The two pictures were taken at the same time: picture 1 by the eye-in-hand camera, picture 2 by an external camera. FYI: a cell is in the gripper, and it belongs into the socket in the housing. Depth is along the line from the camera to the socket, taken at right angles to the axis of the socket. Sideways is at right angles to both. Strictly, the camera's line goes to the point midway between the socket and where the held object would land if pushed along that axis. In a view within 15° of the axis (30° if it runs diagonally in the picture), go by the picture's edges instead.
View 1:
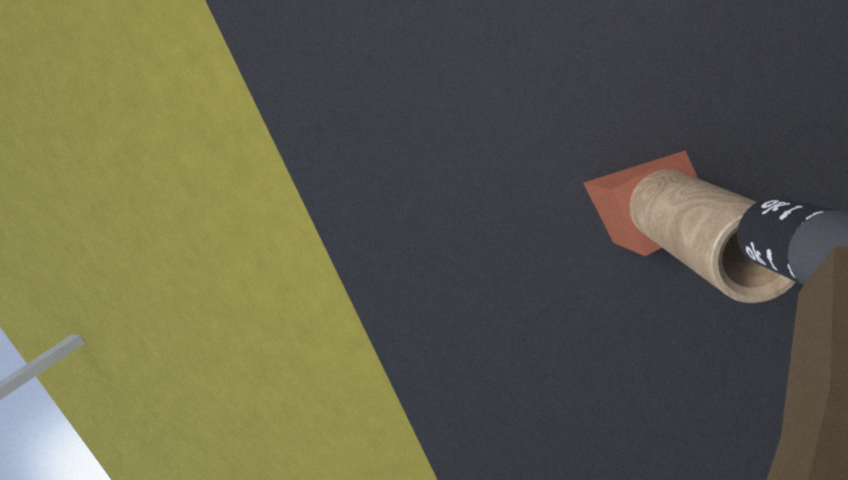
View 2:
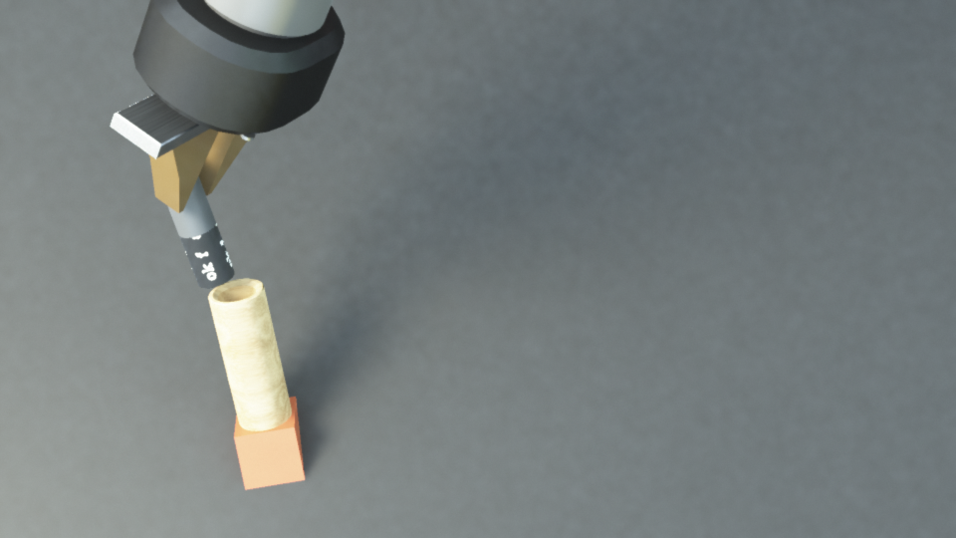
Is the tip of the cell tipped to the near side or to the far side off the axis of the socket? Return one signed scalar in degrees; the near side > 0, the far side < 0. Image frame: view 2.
0
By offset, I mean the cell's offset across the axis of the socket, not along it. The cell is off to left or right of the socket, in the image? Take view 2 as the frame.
Left
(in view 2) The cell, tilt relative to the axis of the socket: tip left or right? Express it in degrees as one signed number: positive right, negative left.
7
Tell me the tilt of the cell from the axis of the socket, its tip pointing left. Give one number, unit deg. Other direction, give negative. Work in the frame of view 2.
-7
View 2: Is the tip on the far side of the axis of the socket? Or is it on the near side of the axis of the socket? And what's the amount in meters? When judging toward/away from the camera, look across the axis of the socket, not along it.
0.0037 m to the far side
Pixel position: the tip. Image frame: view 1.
(772,231)
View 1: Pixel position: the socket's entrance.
(760,257)
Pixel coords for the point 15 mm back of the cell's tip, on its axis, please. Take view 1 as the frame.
(810,244)
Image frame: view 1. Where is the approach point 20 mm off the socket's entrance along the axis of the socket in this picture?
(815,288)
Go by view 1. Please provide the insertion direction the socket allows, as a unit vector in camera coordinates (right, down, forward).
[0.00, -0.26, 0.97]
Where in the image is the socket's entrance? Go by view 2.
(236,290)
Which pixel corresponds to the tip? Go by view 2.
(216,279)
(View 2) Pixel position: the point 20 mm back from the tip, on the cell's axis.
(199,233)
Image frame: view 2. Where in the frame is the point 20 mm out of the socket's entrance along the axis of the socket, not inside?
(224,243)
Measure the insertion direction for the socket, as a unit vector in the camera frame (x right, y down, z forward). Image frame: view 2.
[0.13, 0.89, 0.44]
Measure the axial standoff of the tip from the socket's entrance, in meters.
0.0049
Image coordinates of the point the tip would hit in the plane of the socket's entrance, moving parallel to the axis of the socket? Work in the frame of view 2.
(219,290)
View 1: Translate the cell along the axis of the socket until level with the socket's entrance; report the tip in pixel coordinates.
(760,226)
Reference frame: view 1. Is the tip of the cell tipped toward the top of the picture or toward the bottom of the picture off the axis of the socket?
Down
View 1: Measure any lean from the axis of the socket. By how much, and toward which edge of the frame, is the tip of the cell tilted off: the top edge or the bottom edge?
3° toward the bottom edge
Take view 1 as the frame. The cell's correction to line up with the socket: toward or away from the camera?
Away
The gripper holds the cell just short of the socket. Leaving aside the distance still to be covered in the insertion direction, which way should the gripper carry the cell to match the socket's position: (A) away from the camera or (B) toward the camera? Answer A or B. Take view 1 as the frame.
A
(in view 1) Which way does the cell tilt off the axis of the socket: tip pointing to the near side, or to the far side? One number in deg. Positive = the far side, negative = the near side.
6
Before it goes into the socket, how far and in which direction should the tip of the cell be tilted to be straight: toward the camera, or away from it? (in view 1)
6° toward the camera
